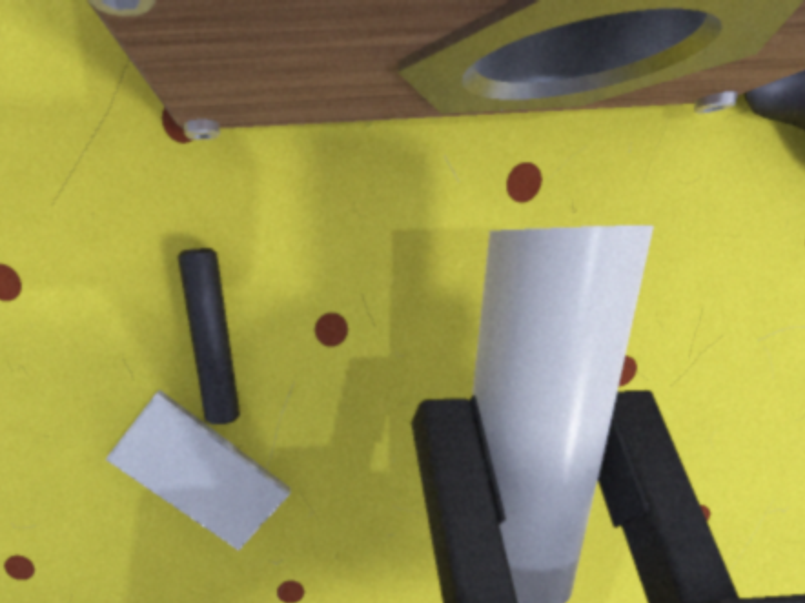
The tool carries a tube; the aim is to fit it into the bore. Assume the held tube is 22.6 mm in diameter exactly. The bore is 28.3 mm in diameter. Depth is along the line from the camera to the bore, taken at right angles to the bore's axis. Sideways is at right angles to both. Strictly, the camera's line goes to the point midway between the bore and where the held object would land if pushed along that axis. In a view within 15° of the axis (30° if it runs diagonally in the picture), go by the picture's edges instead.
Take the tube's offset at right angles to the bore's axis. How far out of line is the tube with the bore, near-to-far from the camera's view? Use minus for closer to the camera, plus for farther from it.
-1.2 mm
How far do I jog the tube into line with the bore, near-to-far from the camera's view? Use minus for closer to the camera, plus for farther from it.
+1.2 mm
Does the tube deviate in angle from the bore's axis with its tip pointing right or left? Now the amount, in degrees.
Right, 3°
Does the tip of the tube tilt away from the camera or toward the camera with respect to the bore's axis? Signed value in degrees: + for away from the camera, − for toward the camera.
-1
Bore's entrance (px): [579, 63]
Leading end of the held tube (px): [566, 228]
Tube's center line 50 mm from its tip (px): [521, 511]
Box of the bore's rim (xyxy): [474, 16, 703, 95]
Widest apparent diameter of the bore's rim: 234 px
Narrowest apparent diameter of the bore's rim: 62 px
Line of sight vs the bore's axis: 75°
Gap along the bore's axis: 21.6 mm
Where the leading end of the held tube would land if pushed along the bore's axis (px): [585, 59]
